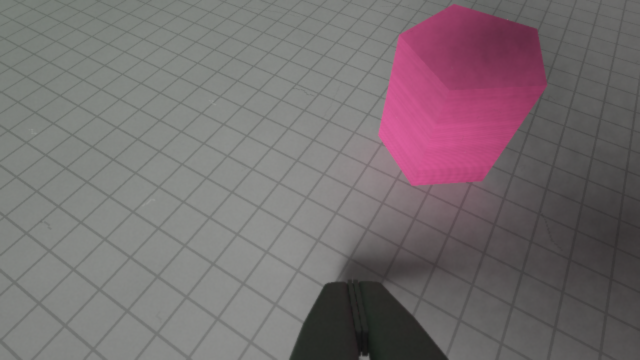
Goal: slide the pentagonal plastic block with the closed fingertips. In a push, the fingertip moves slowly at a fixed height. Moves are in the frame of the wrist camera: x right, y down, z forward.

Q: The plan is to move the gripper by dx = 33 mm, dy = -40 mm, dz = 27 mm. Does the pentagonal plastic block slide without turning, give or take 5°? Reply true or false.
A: true
